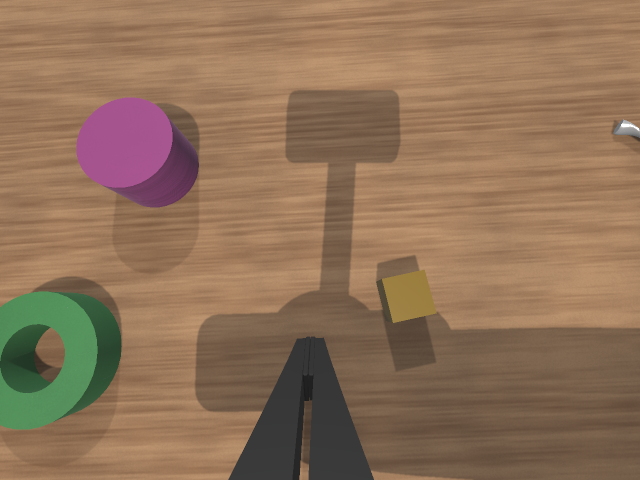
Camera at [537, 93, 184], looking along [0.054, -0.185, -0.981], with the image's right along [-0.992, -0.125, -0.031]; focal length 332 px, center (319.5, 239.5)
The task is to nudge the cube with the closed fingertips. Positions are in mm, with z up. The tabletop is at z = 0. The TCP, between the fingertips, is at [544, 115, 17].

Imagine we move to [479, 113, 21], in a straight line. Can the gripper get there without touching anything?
Yes.
